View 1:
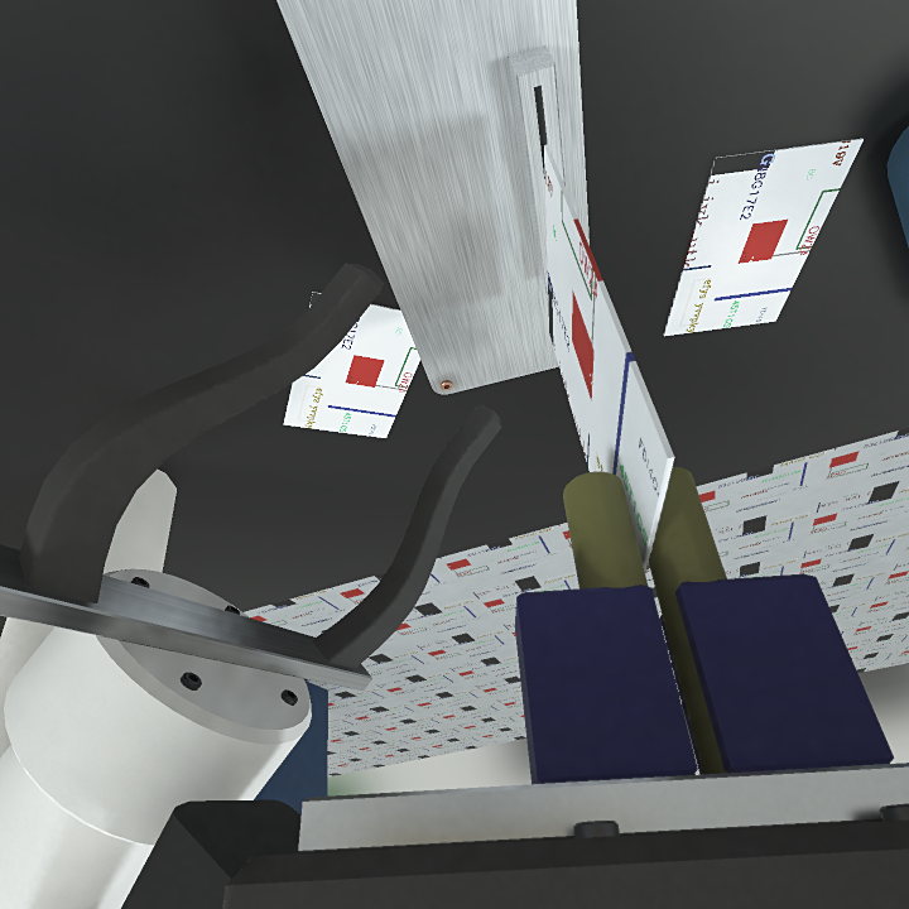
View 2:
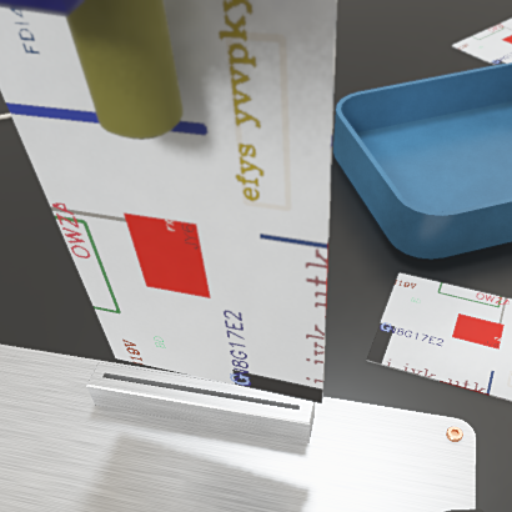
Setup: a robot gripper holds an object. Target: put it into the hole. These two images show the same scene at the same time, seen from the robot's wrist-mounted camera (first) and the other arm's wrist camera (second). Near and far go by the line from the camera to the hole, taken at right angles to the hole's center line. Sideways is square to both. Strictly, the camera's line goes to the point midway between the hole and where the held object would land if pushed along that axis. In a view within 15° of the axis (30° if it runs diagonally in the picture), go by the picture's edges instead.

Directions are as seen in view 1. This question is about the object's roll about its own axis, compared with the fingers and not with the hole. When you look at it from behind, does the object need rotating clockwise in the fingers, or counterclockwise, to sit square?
clockwise
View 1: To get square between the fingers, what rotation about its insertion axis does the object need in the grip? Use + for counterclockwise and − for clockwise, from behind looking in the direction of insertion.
-5°
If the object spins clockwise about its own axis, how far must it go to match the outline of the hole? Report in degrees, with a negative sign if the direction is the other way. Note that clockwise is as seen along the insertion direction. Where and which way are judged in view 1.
-5
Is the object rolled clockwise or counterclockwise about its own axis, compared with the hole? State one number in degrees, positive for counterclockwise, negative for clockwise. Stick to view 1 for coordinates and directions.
-5
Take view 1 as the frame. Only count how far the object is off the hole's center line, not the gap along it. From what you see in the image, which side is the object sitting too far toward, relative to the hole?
The left
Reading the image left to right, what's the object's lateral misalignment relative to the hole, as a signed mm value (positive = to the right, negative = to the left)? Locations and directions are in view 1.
-4.8 mm
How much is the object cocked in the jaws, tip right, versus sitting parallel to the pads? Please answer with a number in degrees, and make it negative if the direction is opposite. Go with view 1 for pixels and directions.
-3
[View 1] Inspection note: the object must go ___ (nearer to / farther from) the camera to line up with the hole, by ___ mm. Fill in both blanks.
Nearer to, 5.8 mm
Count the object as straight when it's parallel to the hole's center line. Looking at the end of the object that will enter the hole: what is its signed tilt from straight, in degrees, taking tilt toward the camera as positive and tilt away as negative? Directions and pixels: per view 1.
-2°
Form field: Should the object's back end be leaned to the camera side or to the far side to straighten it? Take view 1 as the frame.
The back end should be leaned 2° to the far side.
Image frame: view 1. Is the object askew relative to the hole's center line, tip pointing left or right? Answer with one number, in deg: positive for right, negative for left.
1
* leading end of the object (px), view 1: (548, 251)
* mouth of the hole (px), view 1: (550, 199)
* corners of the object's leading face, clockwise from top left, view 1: (543, 151), (548, 150), (552, 328), (549, 328)
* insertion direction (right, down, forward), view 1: [-0.11, -0.80, 0.59]
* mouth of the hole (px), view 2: (198, 390)
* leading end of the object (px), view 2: (214, 379)
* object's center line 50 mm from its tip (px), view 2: (178, 212)
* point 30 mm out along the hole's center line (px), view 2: (182, 313)
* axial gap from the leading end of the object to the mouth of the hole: 11.6 mm
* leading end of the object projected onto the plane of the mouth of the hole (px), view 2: (219, 405)
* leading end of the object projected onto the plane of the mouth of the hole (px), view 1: (539, 225)
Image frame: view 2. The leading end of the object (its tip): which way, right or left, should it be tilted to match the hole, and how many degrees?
Left, 2°
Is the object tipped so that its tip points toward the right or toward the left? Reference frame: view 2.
Its tip points toward the right.
